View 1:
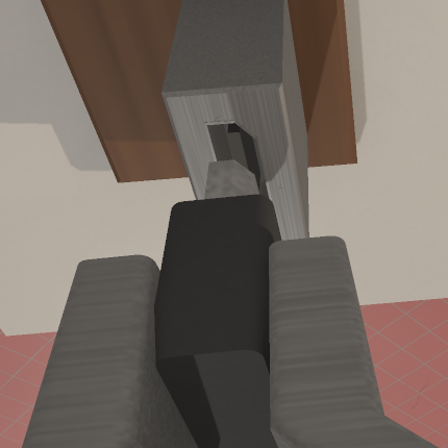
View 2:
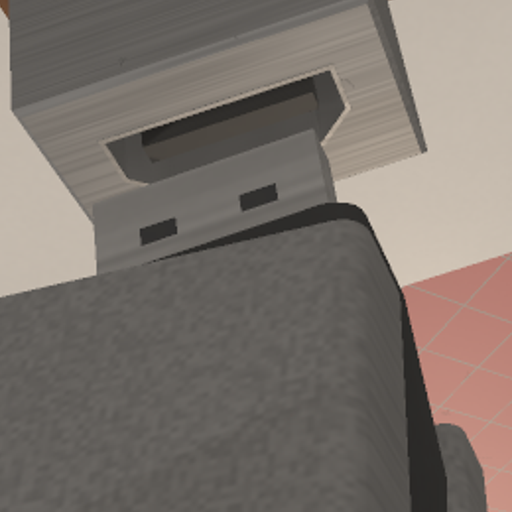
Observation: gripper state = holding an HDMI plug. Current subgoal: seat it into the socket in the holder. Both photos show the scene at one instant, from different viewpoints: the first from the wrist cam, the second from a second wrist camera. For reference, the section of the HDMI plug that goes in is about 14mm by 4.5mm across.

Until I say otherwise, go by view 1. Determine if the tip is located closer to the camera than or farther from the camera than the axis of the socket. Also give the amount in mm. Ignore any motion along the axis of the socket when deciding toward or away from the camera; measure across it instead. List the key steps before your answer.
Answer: View 1: tip at x=244, y=210, socket at x=243, y=178
View 2: tip at x=217, y=189, socket at x=232, y=136
Let g be the gap along the axis, d the offset away from view 1's camera, and s the offset to the right in view 1
s ≈ 0.4 mm
In view 1 it looks 3.5 mm out along the axis: 0.59 g + 0.81 d = 3.5
In view 2 it looks -1.4 mm across the axis (right is positive): -1.0 d + 0.01 s = -1.4
Solving: g = 4.0 mm, d = 1.4 mm
Final answer: 1.4 mm farther
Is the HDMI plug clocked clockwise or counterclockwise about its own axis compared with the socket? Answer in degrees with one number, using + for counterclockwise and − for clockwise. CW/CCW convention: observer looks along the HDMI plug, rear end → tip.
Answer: +1
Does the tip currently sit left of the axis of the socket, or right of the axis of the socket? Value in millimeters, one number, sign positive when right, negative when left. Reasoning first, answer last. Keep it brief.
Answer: Tip at x=244, y=210, socket at x=243, y=178
Gap along the axis ≈ 4.1 mm
Pushed straight in, it lands at x=246, y=189
Its miss has a component of 3.4 px right
Scale that way ≈ 8.64 px/mm
Offset = 3.4 / 8.64 = 0.4 mm
Final answer: +0.4
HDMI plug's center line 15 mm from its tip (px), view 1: x=237, y=303
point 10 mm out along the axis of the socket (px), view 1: x=239, y=234
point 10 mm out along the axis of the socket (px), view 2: x=250, y=252
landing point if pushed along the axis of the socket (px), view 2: x=210, y=143
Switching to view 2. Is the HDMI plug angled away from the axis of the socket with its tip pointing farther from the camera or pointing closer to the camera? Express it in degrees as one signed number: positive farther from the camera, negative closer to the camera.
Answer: 0
